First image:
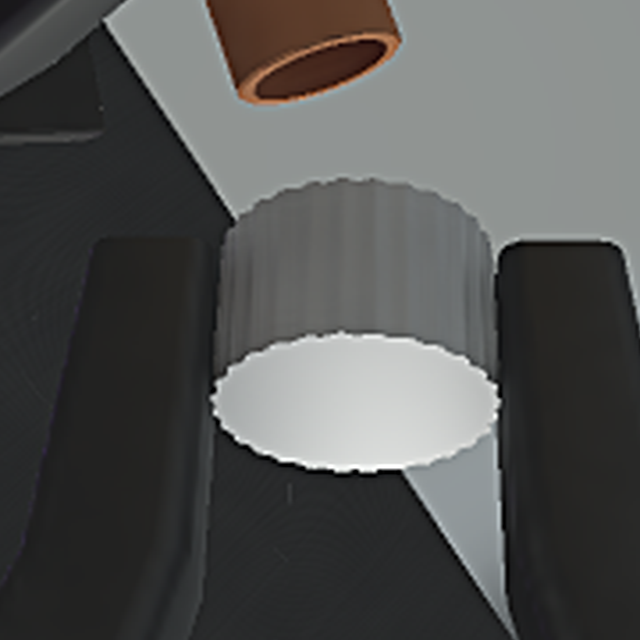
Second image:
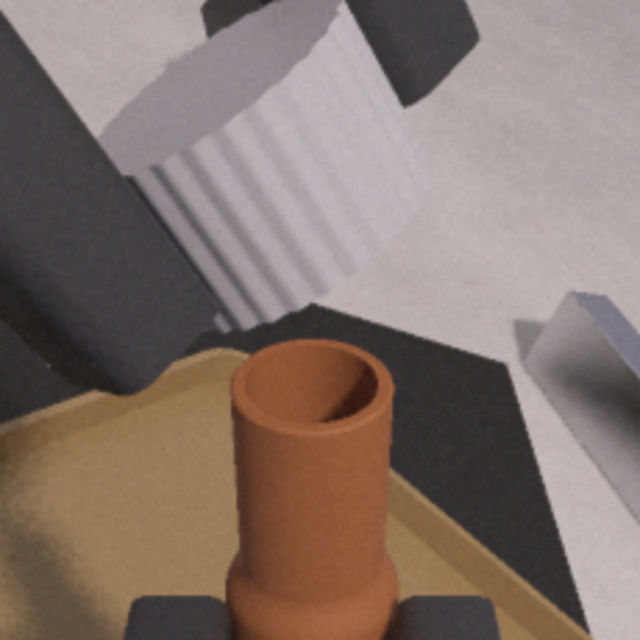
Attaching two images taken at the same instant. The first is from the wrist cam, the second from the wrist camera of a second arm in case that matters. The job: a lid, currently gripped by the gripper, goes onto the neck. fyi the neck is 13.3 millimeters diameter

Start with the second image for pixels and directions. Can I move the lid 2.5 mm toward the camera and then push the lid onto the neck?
Not yet. That move goes the wrong way. Swing the lid's rear end 31° right and 3° toward the camera, pivoting on its leading end. Shift the lid 2.5 mm away from the camera. Then slide it straight on.
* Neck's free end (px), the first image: (320,70)
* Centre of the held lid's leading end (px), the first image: (357,258)
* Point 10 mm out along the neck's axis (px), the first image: (364,191)
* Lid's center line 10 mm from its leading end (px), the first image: (356,376)
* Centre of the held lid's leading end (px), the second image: (305,235)
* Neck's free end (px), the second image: (311,383)
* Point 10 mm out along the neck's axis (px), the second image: (311,273)
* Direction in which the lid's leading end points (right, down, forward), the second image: [0.51, 0.66, 0.56]
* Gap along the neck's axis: 14.5 mm
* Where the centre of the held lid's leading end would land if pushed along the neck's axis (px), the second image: (306,401)
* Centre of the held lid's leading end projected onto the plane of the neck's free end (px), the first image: (295,84)
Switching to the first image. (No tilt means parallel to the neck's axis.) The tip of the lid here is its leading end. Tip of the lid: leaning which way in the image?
Right
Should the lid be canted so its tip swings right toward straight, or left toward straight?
Left
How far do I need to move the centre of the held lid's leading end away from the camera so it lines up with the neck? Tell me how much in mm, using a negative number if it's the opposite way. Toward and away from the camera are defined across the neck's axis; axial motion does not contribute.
-1.2
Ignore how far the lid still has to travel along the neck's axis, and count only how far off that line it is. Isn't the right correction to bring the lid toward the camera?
Yes
